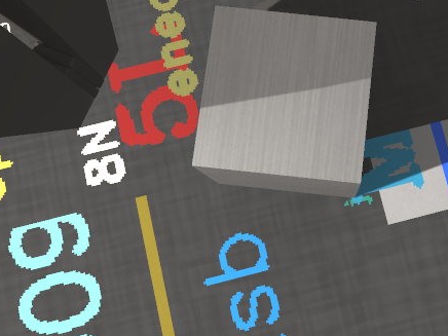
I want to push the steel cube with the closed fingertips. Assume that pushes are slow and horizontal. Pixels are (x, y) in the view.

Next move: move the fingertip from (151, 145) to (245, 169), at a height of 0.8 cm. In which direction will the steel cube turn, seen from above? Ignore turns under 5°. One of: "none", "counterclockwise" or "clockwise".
counterclockwise
